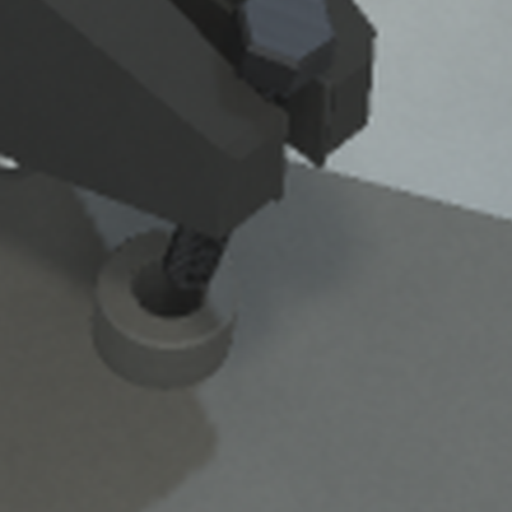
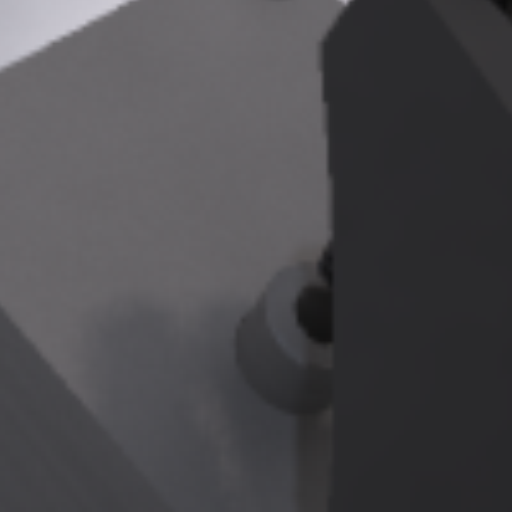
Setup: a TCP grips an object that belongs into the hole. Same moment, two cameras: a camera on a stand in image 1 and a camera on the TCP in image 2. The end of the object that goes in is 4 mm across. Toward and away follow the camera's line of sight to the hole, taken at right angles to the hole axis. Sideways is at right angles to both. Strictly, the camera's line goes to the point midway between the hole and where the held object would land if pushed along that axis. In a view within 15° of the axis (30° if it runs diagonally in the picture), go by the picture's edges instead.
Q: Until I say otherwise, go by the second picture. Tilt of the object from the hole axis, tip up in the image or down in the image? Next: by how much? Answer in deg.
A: Hard to tell from this view: somewhere between 5 degrees up and 27 degrees down. I'd look again from closer, or from another side.
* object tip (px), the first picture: [188, 267]
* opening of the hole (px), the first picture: [169, 286]
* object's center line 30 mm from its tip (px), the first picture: [283, 31]
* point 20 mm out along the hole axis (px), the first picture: [196, 120]
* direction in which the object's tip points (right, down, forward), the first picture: [-0.10, 0.38, 0.92]
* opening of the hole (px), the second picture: [325, 315]
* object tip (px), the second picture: [338, 274]
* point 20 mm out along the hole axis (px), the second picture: [457, 138]
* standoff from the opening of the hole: 3.4 mm
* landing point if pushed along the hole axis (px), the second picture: [317, 301]
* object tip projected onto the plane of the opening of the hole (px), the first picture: [184, 294]
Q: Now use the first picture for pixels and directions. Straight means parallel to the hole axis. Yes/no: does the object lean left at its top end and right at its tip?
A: no
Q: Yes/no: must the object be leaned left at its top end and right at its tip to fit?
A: yes
